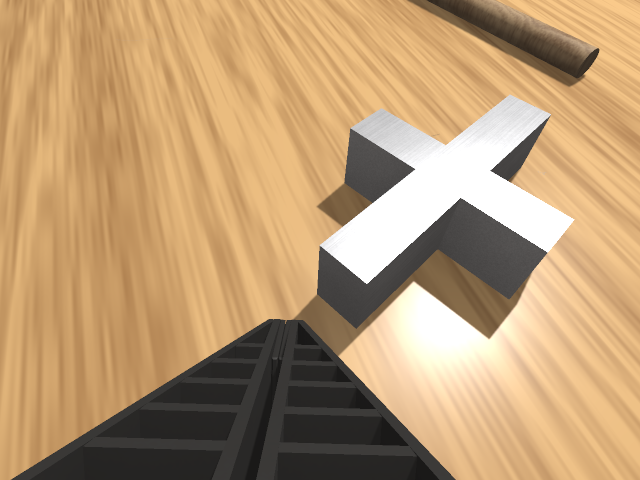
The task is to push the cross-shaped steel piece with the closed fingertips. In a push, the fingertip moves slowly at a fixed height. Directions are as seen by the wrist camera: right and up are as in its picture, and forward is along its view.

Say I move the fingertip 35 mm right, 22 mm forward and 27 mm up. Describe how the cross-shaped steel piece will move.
It slides along with almost no turn.
